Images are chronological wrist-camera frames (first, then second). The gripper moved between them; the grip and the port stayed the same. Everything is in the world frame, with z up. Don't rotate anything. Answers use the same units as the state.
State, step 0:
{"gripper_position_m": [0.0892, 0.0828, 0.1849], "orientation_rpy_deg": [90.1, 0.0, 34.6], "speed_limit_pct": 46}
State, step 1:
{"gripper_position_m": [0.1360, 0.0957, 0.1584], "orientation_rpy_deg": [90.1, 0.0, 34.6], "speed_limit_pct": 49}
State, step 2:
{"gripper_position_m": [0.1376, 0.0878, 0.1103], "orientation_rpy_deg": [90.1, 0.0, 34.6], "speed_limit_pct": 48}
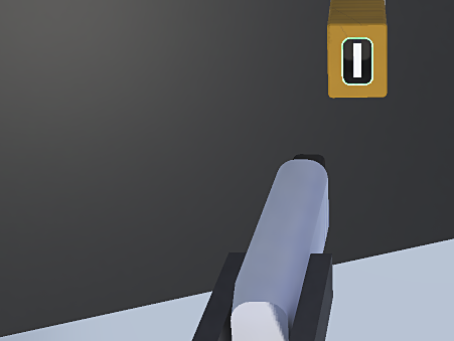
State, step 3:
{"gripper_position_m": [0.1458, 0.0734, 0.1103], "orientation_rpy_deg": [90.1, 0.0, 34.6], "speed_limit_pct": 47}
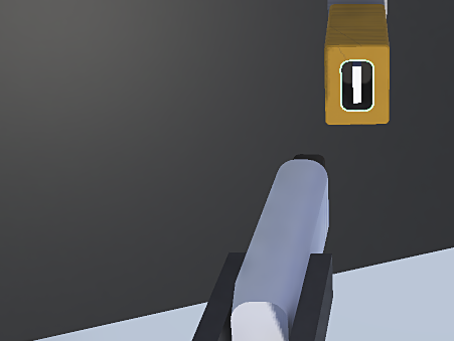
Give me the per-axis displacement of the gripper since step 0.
[0.0566, -0.0094, -0.0746]

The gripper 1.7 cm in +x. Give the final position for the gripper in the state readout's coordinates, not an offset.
[0.1628, 0.0734, 0.1103]

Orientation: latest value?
[90.1, 0.0, 34.6]
